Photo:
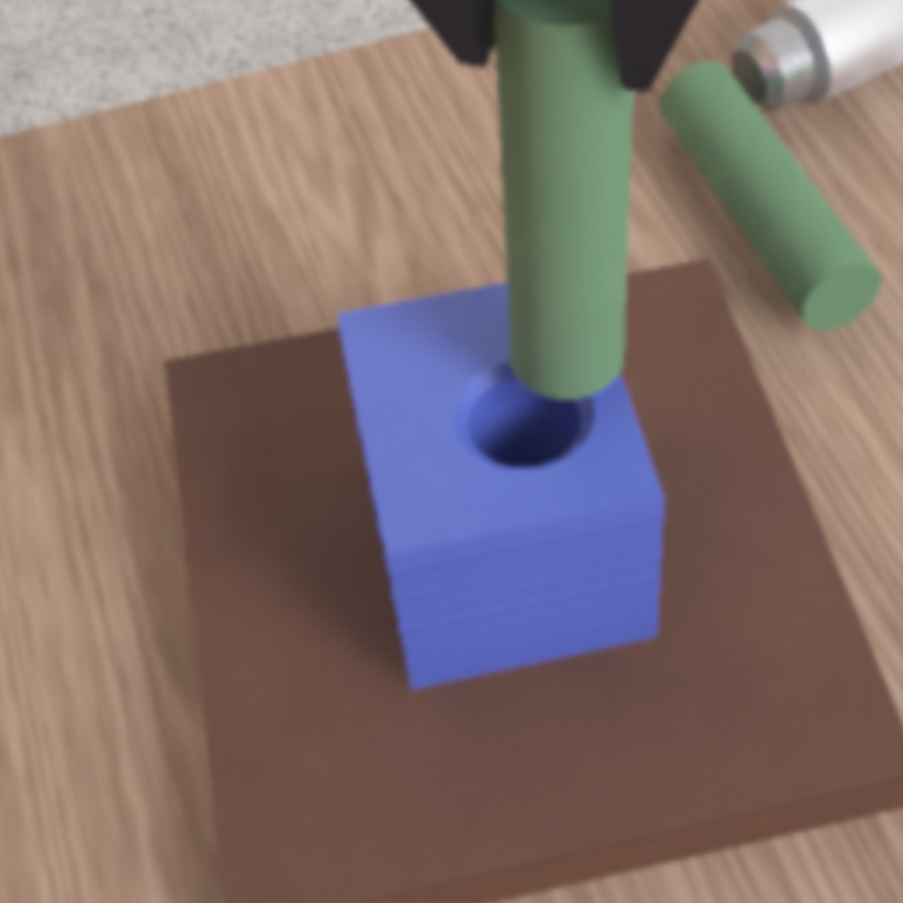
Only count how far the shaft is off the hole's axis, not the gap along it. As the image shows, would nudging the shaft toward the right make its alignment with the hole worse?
Yes
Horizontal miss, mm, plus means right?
7 mm
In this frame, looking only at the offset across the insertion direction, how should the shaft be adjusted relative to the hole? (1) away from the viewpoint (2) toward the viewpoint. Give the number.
2
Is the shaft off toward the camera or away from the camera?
away from the camera
